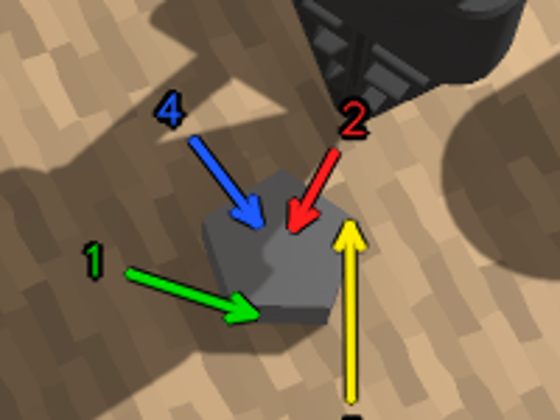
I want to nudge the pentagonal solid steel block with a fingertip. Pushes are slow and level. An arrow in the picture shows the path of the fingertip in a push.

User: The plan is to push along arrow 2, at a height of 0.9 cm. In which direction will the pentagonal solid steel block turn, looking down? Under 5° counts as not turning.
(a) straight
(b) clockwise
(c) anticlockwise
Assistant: a
